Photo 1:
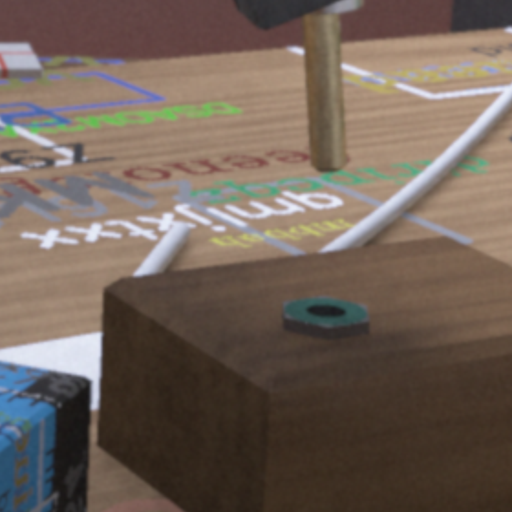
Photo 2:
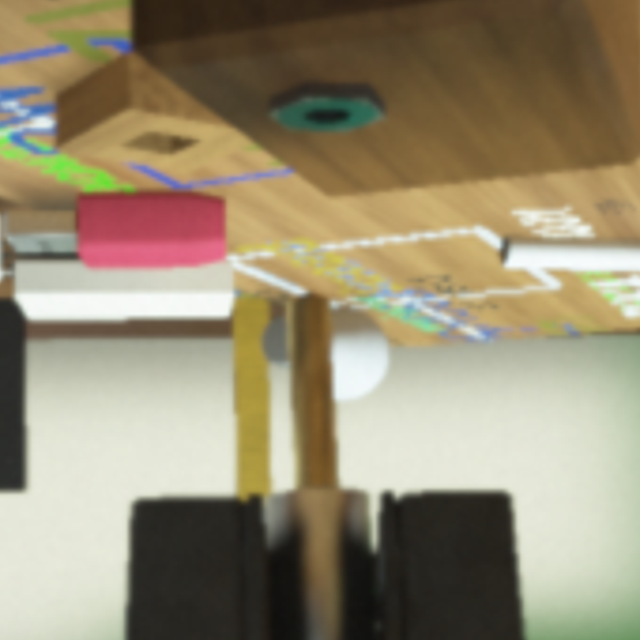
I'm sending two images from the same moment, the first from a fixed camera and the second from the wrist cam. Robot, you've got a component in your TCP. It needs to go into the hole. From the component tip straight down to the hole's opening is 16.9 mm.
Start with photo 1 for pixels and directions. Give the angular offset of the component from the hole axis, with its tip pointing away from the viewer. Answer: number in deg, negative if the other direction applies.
0

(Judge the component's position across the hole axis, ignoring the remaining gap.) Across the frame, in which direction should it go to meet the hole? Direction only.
right

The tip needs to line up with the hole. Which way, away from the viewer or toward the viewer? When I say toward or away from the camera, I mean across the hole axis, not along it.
away

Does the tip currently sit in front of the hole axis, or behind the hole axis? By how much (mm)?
in front, 2.3 mm

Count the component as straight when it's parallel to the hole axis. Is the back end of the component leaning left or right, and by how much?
Left, 7°
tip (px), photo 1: [329, 169]
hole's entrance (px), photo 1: [325, 311]
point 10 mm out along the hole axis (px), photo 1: [331, 224]
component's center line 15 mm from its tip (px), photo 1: [321, 33]
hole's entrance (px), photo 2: [327, 115]
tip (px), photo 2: [308, 297]
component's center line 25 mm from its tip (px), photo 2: [321, 576]
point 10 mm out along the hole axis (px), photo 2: [329, 224]
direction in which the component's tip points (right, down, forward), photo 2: [-0.04, -0.98, 0.19]
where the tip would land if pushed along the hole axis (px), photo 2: [304, 111]
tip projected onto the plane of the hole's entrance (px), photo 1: [319, 317]

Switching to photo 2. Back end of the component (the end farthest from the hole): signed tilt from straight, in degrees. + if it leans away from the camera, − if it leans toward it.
-7°
